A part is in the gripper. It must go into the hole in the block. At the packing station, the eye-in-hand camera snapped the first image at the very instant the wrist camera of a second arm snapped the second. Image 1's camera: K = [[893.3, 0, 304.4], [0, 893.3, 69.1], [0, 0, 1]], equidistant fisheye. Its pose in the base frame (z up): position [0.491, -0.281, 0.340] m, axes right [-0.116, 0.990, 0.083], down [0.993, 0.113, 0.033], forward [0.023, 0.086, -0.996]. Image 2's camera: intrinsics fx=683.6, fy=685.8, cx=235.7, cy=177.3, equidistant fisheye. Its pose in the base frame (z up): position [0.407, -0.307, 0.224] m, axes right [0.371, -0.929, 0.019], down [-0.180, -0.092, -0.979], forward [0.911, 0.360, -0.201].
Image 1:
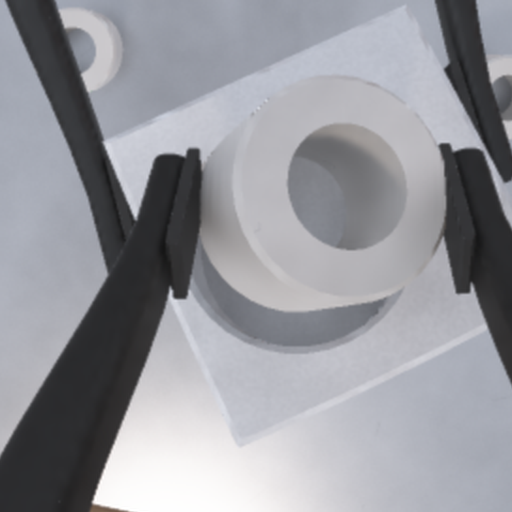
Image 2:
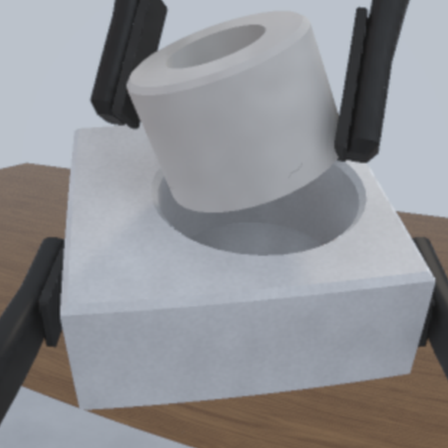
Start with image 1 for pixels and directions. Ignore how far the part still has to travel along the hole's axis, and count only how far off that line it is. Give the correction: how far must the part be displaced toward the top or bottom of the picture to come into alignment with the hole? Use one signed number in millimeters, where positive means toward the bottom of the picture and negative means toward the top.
+2.6 mm

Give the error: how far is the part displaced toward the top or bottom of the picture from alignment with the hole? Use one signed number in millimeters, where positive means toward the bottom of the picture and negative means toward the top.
-2.6 mm
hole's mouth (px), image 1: x=296, y=233
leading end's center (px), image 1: x=295, y=210
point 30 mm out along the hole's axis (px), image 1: x=289, y=201
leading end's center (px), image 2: x=257, y=160
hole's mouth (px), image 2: x=259, y=187
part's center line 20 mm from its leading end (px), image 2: x=218, y=55
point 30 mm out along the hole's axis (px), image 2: x=266, y=30
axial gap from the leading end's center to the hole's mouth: 0.0071 m
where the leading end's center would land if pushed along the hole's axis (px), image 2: x=255, y=194
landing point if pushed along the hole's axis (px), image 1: x=296, y=217

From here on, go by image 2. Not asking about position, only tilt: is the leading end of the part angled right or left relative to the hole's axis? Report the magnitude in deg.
right, 20.5°

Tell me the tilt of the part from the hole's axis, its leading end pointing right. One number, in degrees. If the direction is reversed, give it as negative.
20.5
